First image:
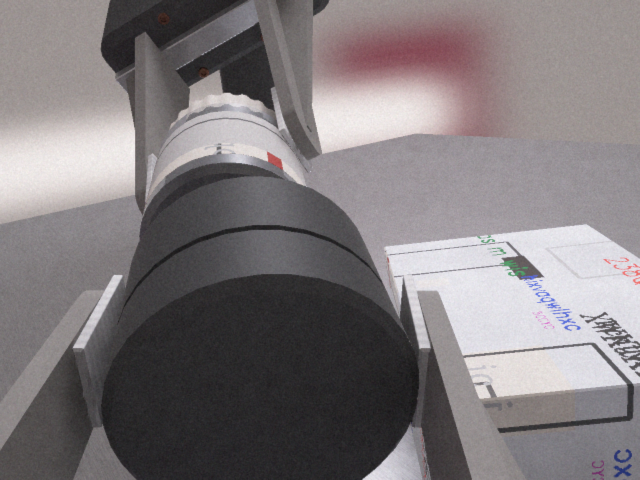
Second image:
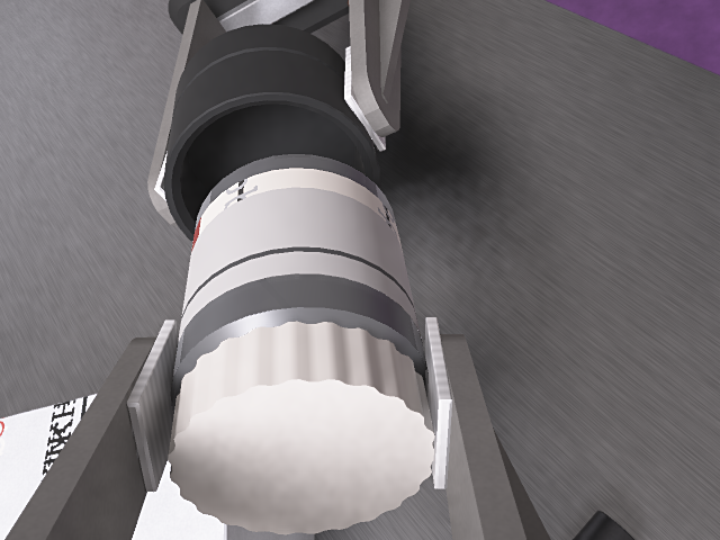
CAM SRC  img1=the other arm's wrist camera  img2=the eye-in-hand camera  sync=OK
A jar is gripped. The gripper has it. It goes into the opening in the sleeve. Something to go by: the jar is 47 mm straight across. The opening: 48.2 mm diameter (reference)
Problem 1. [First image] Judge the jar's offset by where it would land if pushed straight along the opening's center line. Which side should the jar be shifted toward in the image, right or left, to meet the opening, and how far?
Right, 4.9 mm
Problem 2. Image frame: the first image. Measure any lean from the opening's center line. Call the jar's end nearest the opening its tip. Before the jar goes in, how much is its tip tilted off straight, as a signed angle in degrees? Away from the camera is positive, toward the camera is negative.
+2°
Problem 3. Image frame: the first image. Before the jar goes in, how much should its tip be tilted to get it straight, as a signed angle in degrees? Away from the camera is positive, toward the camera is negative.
-2°
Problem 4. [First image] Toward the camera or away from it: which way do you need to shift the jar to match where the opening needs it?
Toward
